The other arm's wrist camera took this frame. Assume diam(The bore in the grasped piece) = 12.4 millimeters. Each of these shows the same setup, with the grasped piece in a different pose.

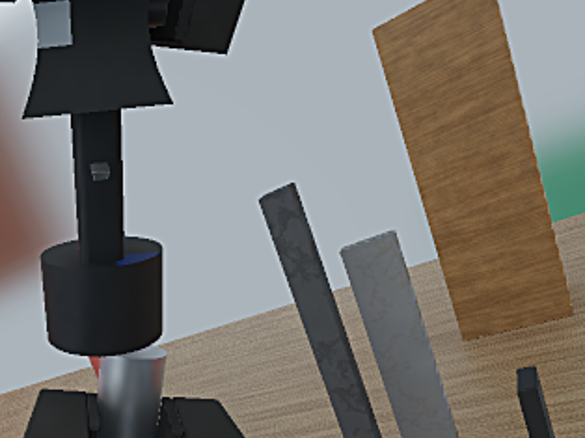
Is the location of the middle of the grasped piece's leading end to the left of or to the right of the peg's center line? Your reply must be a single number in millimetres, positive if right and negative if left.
-5.3

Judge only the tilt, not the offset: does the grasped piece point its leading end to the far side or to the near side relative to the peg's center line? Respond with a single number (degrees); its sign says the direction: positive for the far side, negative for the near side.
8

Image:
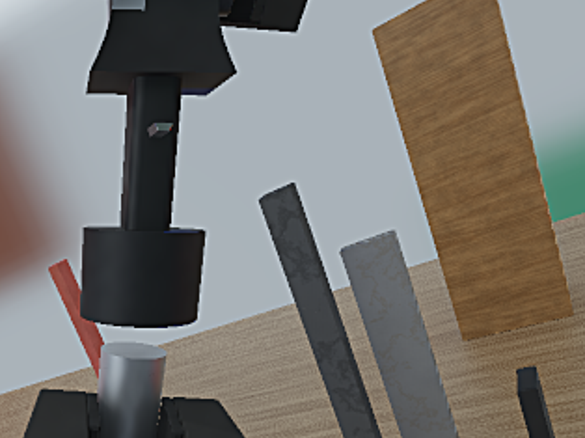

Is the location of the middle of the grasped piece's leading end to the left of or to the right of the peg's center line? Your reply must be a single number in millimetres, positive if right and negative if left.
0.1

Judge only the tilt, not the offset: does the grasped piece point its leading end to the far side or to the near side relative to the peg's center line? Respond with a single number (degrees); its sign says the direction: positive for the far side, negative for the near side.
-2

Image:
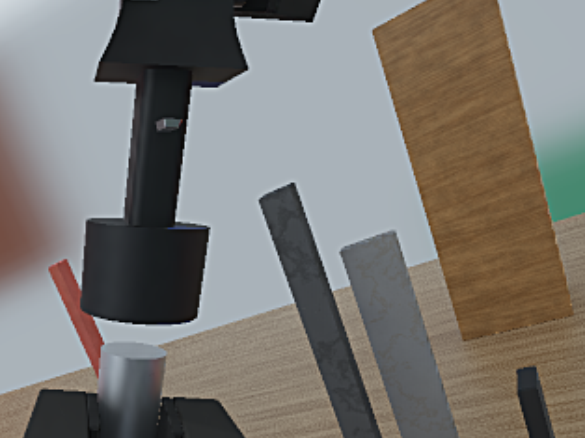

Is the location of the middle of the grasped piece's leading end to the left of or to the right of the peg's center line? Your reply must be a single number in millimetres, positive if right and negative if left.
0.0

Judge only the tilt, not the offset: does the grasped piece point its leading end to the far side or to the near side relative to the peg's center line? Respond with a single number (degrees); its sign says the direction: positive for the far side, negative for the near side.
0

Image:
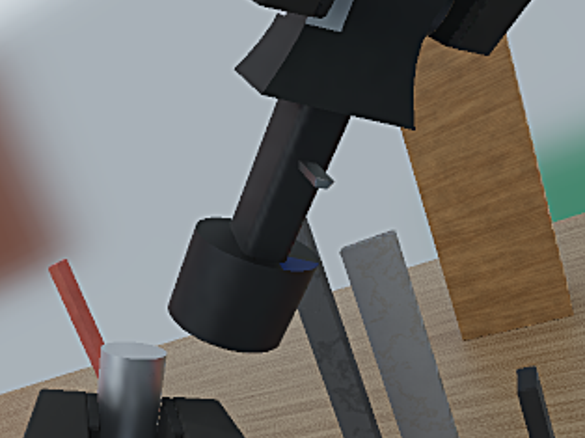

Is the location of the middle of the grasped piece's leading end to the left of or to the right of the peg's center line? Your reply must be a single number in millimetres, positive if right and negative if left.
14.6

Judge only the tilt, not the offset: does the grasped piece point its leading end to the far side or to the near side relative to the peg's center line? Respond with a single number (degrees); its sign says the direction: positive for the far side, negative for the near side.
13
